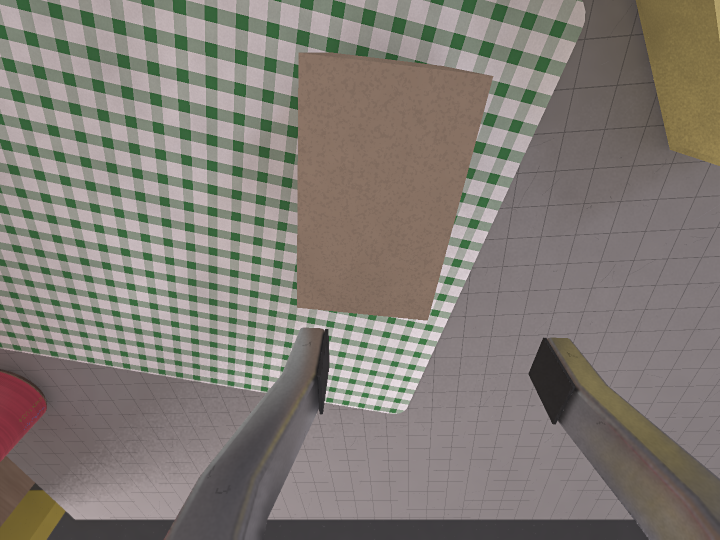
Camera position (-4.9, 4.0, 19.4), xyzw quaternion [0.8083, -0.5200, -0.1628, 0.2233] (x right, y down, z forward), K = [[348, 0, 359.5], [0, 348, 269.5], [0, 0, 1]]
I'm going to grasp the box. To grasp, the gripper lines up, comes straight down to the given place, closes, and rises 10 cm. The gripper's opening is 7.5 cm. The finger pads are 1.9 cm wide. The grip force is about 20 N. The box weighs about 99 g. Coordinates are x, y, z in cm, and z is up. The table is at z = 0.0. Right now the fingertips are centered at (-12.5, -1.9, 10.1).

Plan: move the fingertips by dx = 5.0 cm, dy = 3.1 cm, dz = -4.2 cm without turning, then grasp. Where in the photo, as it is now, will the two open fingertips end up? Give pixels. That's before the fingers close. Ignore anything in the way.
(313, 156) and (512, 163)

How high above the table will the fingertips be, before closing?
6.0 cm

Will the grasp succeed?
No
